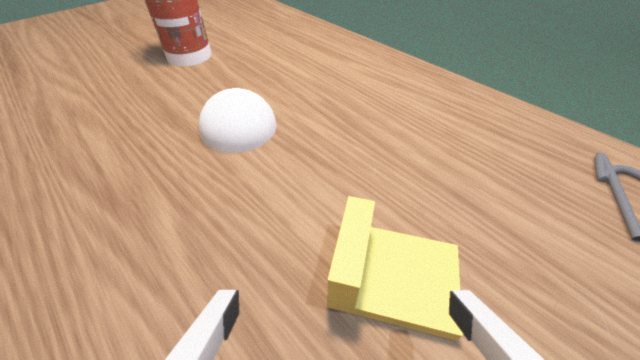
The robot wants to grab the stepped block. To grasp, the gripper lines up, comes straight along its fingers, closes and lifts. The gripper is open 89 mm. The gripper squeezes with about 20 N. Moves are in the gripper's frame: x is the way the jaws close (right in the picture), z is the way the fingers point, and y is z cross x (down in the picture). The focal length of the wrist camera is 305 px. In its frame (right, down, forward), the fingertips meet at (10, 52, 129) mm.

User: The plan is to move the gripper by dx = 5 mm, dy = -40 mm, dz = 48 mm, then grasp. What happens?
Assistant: The fingers miss it, and close on air.
